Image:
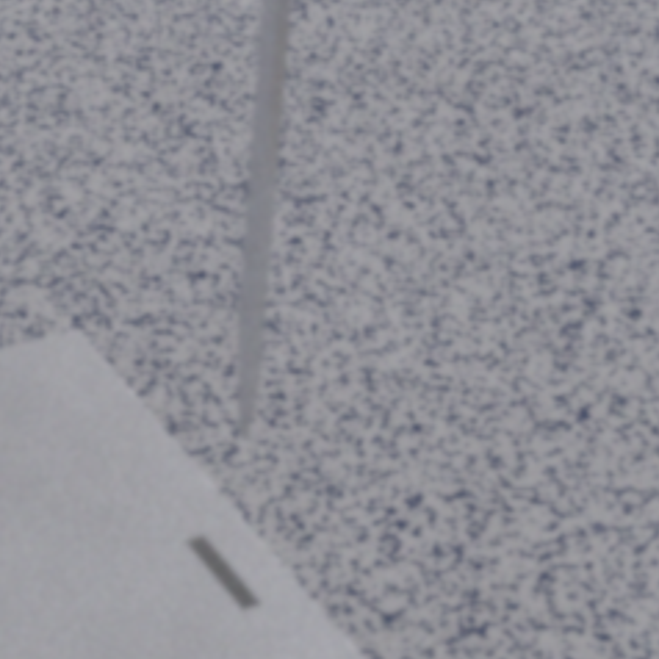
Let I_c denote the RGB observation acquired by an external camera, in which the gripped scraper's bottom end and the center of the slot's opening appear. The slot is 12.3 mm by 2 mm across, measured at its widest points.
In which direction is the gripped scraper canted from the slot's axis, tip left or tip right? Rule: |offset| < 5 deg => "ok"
ok
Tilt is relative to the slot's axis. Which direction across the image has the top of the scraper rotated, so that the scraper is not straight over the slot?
Right
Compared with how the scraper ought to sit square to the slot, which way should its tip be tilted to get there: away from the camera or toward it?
Away from the camera
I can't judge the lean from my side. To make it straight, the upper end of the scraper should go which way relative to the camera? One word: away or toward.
toward
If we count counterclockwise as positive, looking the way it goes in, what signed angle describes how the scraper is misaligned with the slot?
-21°
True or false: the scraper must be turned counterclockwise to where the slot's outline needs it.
True
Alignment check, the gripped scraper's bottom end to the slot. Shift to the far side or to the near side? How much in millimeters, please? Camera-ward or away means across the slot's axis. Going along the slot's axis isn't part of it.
5.2 mm to the near side
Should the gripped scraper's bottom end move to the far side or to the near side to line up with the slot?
Near side
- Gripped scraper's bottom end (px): (242, 430)
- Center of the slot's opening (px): (222, 571)
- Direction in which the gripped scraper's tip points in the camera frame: [-0.02, 0.78, 0.62]
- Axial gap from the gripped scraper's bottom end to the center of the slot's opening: 11.6 mm
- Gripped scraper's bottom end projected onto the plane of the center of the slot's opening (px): (238, 540)
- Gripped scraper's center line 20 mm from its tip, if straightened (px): (249, 227)
